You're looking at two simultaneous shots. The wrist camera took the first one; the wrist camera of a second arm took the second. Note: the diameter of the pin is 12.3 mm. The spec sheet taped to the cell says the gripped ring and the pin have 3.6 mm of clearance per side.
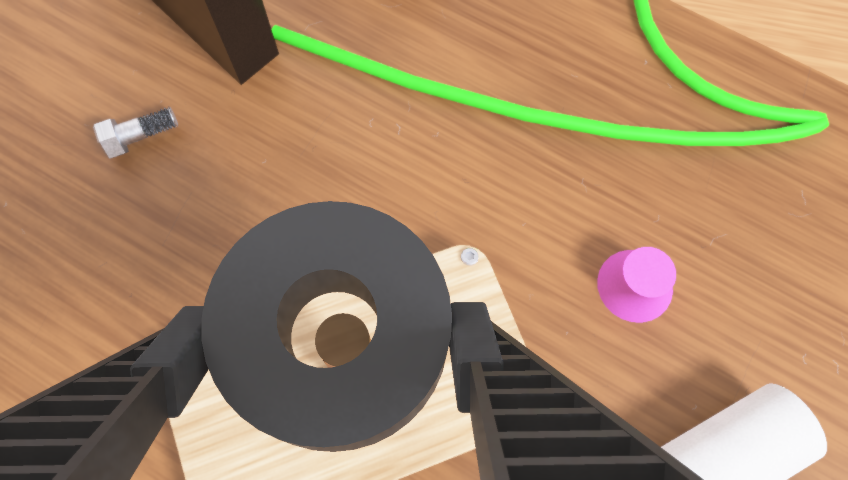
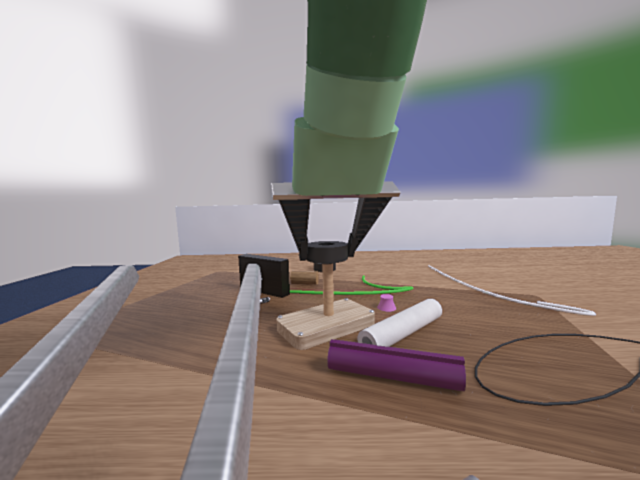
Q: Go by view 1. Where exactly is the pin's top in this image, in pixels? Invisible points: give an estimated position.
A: [342, 339]
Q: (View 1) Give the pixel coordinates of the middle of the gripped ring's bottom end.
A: [336, 335]
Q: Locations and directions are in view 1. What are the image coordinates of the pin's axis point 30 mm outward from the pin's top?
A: [327, 308]
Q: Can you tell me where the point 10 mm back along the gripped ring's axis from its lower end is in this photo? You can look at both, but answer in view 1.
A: [331, 326]
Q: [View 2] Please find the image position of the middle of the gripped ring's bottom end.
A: [326, 259]
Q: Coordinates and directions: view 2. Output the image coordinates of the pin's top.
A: [327, 263]
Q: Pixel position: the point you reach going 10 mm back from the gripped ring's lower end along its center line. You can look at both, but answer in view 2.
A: [326, 250]
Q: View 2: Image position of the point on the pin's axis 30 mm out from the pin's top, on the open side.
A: [327, 238]
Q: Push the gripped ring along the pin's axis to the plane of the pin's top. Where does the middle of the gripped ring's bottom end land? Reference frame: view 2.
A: [327, 263]
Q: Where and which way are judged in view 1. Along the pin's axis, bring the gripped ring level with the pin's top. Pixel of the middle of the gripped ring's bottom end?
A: [338, 340]
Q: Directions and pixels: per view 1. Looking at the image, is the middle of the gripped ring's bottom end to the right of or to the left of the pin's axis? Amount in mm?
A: 0.8 mm left
